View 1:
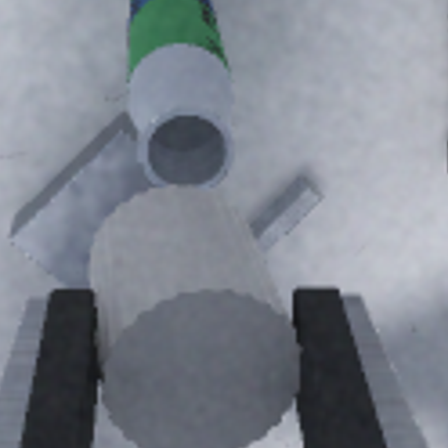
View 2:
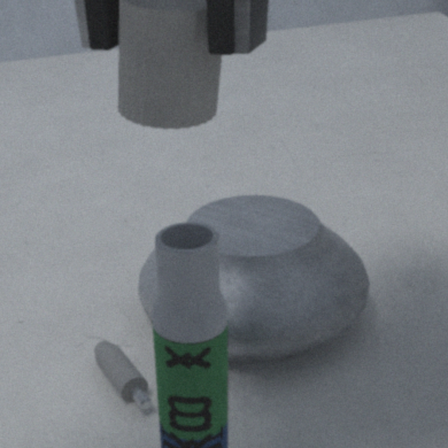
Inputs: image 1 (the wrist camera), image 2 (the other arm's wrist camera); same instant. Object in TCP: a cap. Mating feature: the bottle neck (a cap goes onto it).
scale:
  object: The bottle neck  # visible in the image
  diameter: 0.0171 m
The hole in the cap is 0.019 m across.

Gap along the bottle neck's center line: 34.5 mm
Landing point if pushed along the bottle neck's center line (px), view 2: (173, 235)
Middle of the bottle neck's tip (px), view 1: (187, 151)
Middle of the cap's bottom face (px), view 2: (167, 109)
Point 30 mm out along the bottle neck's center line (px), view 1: (197, 239)
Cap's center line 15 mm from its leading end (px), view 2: (170, 46)
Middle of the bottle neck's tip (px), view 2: (186, 236)
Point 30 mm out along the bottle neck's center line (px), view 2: (182, 127)
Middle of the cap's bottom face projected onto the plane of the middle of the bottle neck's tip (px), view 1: (165, 155)
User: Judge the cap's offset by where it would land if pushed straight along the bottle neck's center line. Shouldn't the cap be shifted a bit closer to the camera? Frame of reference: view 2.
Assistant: Yes
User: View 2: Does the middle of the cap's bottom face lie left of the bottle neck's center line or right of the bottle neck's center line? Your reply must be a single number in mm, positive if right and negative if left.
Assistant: -3.6
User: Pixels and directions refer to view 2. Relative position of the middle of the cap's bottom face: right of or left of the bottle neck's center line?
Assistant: Left
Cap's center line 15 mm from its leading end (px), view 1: (189, 322)
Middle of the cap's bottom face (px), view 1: (172, 260)
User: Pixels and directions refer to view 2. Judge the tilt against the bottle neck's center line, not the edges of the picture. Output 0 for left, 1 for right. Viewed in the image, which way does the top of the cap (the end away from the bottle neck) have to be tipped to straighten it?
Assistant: 0
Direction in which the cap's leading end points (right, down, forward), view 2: [0.00, 0.79, 0.61]
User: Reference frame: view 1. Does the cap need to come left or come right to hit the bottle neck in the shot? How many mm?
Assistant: Right, 3.8 mm
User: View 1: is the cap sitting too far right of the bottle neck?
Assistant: no
